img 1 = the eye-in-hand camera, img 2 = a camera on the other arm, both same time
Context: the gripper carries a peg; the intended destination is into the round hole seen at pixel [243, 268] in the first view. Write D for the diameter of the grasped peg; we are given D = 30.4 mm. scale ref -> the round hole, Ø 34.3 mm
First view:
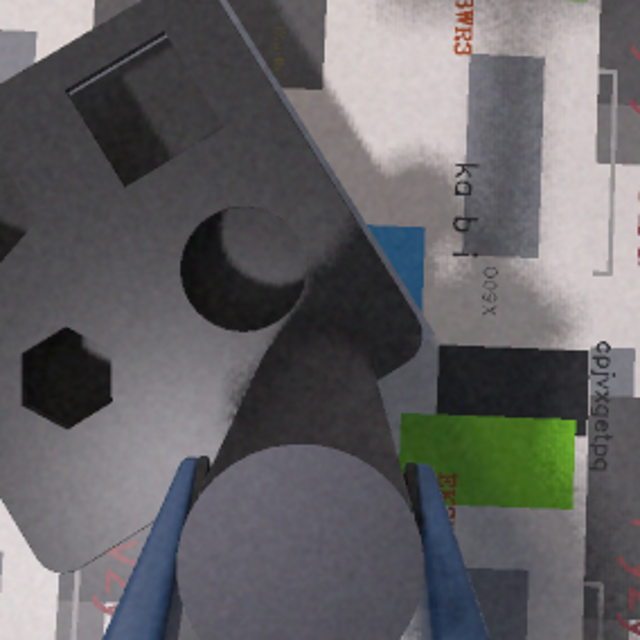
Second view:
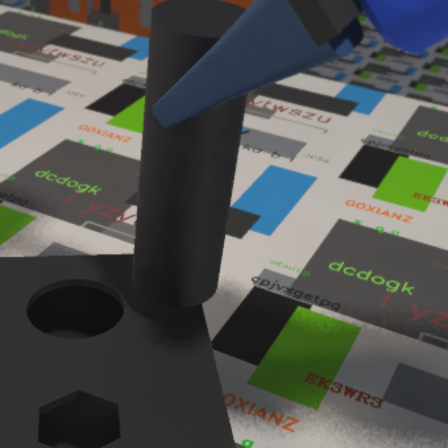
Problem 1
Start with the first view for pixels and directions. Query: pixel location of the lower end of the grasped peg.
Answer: (315, 382)
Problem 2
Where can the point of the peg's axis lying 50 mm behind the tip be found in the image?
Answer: (310, 447)
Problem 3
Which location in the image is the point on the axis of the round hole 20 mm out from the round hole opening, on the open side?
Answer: (234, 270)
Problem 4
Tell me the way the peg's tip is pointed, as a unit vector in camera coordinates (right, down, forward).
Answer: [-0.01, -0.01, 1.00]
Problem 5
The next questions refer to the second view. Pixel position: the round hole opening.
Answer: (75, 307)
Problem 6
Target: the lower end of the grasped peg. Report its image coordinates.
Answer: (174, 279)
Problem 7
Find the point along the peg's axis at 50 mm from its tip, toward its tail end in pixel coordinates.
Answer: (189, 155)
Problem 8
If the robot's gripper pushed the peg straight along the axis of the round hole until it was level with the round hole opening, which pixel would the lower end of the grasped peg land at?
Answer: (173, 301)
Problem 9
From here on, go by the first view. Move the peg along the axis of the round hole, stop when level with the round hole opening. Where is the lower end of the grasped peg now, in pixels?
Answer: (316, 375)
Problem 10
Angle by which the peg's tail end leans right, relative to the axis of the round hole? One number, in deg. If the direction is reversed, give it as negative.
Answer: -1
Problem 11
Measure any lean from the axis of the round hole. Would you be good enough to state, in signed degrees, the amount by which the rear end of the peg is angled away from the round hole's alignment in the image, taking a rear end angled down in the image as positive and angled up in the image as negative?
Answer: +3°
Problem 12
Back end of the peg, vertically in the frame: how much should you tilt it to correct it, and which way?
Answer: 3°, up
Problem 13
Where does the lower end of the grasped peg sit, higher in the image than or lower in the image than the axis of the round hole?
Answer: lower
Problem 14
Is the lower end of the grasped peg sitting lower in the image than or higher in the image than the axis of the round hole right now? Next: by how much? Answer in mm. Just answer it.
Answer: lower, 29.0 mm
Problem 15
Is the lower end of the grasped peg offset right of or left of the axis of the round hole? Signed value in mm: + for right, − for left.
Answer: 19.8
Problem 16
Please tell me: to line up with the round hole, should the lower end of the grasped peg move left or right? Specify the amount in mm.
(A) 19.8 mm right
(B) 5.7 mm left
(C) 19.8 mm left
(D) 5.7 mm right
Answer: C
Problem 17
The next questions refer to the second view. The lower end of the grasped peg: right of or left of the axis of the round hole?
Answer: right
